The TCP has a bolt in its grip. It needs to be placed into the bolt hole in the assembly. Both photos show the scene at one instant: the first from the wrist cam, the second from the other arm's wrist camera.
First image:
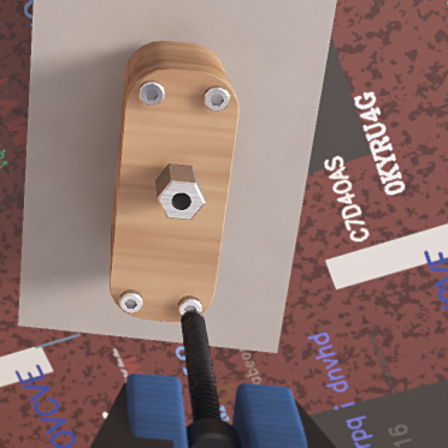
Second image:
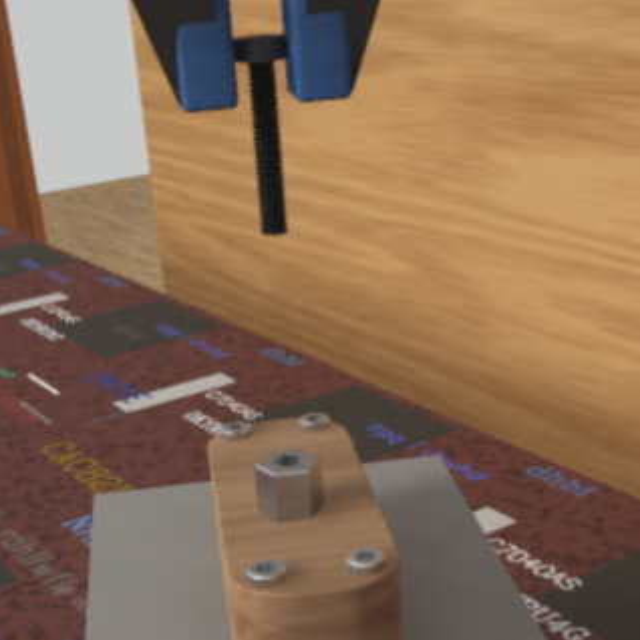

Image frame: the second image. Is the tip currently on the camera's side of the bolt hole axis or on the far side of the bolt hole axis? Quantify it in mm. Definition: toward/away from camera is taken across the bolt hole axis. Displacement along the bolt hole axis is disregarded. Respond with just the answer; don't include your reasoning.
far side, 1.9 mm
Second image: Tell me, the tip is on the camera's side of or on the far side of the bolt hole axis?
far side
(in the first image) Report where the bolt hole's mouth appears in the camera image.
[181, 201]
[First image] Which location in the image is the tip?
[192, 319]
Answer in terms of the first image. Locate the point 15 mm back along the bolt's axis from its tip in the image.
[203, 393]
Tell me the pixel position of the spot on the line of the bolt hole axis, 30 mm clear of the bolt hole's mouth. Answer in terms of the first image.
[196, 293]
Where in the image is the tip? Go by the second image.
[274, 232]
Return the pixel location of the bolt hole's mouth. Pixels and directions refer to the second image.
[287, 460]
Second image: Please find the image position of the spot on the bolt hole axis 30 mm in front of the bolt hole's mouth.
[271, 266]
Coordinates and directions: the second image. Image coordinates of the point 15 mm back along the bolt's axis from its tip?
[265, 121]
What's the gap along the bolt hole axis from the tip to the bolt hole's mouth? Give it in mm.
34.2 mm
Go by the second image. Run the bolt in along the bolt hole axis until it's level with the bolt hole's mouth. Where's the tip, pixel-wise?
[292, 455]
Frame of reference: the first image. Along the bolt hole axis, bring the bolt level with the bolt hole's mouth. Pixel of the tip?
[176, 208]
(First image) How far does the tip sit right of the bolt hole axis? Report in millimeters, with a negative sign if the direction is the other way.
-1.3
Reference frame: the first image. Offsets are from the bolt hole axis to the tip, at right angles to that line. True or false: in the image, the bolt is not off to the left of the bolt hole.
False
